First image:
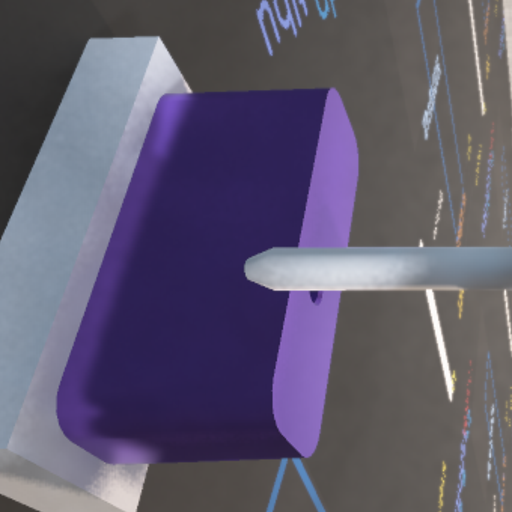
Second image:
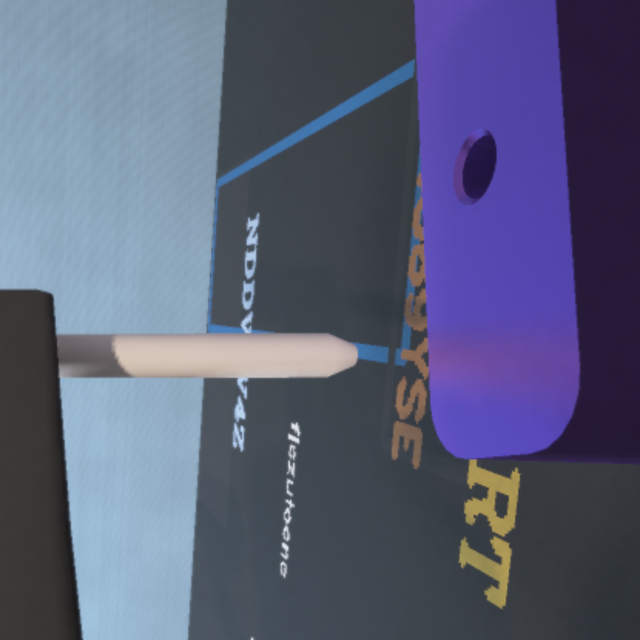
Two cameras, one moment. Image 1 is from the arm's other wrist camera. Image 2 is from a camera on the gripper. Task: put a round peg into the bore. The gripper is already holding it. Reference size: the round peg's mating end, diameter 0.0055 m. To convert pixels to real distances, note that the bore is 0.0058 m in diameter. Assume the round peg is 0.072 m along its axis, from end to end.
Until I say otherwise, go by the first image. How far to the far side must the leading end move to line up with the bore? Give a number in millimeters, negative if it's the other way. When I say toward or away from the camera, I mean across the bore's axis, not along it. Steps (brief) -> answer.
The first image: leading end at [249, 269], bore at [315, 284]
The second image: leading end at [352, 355], bore at [474, 167]
Let g be the gap along the axis, d the offset away from the first image's camera, and s the offset downward in the first image
s ≈ -2.6 mm
In the first image it looks -8.0 mm out along the axis: 0.95 g + 0.32 d = -8.0
In the second image it looks 22.7 mm across the axis (down is positive): -0.85 d + 0.52 s = 22.7
Solving: g = 1.1 mm, d = -28.3 mm
Final answer: +28.3

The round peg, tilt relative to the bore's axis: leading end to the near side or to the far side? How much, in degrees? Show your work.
If it were straight, the round peg would be seen about 67° from end-on
It's seen about 66° from end-on
Its tail end leans 67 - 66 = 1° to the near side, so its leading end points to the far side
Final answer: 1° to the far side

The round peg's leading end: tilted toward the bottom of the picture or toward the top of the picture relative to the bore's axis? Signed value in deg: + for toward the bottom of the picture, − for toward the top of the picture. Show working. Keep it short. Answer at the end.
Leading end at [249, 269]
30 mm back along its center line: [482, 268]
If it were straight, that would be at [482, 260]
The difference has a component of 7.5 px toward the bottom of the picture
At about 7.79 px/mm, that's 7.5 / 7.79 = 1.0 mm
Its tail end leans asin(1.0 / 30) = 2° that way, so its leading end points toward the top of the picture
Final answer: -2
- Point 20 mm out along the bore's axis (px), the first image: [436, 280]
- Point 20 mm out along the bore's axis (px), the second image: [262, 162]
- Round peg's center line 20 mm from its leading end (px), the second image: [191, 355]
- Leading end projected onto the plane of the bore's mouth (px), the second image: [361, 355]
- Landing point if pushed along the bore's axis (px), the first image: [241, 269]

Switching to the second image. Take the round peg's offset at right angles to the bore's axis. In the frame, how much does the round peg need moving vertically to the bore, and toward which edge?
20.3 mm, toward the top edge

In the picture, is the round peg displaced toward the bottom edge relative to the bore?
Yes
